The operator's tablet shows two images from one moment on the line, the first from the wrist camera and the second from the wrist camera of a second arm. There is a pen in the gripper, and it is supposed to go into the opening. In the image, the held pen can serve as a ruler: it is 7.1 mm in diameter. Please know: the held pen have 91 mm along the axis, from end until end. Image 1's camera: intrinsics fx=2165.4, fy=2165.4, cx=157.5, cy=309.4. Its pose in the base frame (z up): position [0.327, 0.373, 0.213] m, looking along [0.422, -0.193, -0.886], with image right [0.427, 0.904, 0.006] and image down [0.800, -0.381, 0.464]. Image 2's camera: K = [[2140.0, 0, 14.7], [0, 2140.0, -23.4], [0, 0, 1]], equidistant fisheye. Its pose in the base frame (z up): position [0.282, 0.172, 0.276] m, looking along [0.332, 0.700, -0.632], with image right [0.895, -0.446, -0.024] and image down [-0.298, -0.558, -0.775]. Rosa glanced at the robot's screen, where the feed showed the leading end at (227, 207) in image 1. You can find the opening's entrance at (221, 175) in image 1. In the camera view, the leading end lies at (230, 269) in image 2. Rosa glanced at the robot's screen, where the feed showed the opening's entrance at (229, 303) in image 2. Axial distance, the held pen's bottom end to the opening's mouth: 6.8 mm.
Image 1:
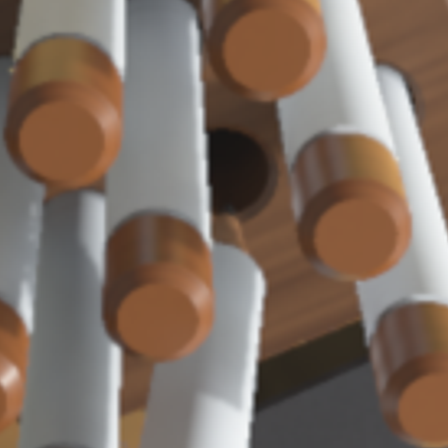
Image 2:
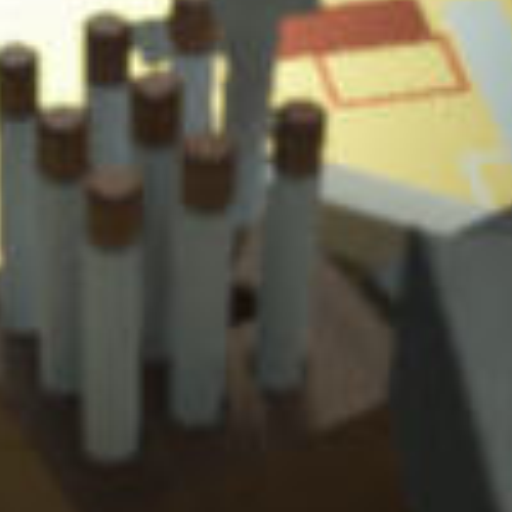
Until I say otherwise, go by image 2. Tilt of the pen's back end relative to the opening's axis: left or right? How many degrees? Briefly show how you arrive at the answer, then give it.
Leading end at (230, 269)
30 mm back along its center line: (244, 131)
If it were straight, that would be at (240, 116)
The difference has a component of 4.5 px right
At about 7.52 px/mm, that's 4.5 / 7.52 = 0.6 mm
Its back end leans asin(0.6 / 30) = 1° that way, so its leading end points left
Final answer: Right, 1°

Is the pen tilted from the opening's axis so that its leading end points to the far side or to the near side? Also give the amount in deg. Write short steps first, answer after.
If it were straight, the pen would be seen about 43° from end-on
It's seen about 38° from end-on
Its back end leans 43 - 38 = 5° to the near side, so its leading end points to the far side
Final answer: Far side, 5°
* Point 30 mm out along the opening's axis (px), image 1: (235, 344)
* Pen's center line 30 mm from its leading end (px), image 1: (201, 390)
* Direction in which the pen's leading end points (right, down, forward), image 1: [0.09, -0.47, 0.88]
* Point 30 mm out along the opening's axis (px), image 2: (239, 154)
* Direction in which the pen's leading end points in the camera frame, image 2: [0.02, 0.71, 0.70]
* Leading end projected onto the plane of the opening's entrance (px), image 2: (228, 301)
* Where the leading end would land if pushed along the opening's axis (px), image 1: (225, 173)
